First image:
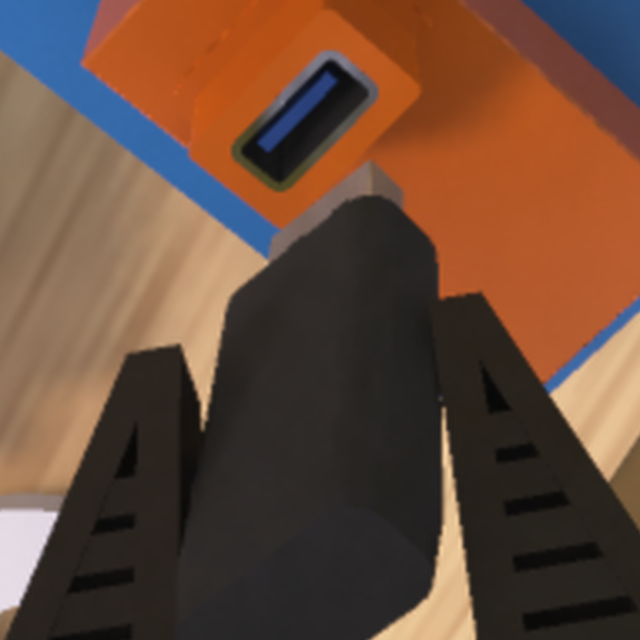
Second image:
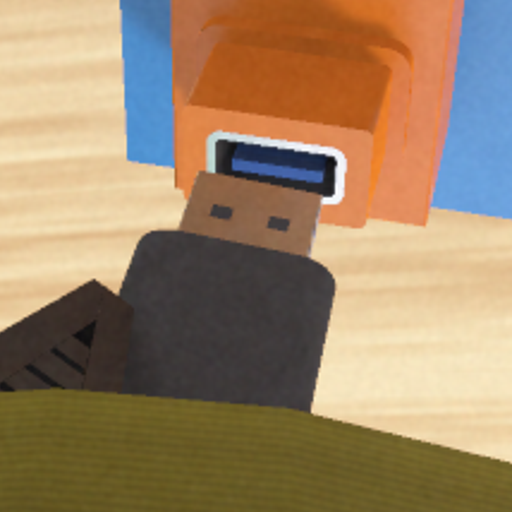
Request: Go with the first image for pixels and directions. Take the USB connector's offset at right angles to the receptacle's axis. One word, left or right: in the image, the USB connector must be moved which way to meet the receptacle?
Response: left

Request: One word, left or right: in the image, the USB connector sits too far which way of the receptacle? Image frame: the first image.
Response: right

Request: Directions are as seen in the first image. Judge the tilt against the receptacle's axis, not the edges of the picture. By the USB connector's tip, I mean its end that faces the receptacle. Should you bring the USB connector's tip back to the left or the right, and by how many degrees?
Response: The left, 2.9°

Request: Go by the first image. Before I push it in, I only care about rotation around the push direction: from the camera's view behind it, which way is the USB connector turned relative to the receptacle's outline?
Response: Clockwise

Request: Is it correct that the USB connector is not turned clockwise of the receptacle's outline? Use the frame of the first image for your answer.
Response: No

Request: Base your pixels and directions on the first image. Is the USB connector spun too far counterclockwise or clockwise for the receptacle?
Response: Clockwise

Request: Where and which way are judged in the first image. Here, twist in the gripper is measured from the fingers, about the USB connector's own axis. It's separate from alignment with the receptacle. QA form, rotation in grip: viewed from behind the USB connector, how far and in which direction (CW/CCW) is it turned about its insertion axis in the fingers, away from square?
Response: 31.8° CCW

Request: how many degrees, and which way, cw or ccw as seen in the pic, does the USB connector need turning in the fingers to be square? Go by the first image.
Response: 31.8° cw

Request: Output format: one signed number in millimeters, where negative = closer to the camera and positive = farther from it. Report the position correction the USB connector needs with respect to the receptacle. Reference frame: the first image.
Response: -4

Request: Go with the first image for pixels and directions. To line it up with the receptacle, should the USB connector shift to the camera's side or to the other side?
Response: the camera's side

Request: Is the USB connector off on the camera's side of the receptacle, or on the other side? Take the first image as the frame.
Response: the other side
